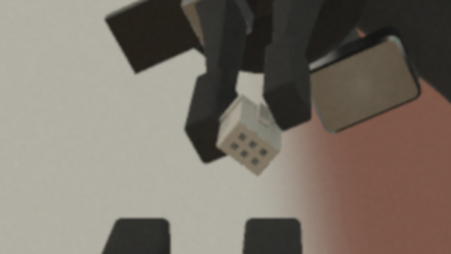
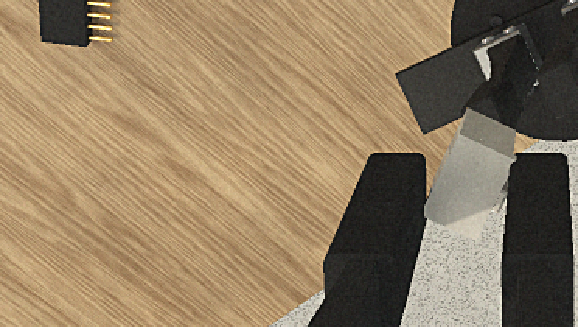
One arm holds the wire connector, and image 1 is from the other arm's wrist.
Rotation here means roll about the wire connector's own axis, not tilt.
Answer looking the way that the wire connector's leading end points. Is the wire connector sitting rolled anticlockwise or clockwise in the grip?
clockwise

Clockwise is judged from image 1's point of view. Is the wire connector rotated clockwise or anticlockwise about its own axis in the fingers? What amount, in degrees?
26° anticlockwise

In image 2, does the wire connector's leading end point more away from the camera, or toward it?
away

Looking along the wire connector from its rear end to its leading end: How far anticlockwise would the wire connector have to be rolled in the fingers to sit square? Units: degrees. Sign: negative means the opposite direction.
26
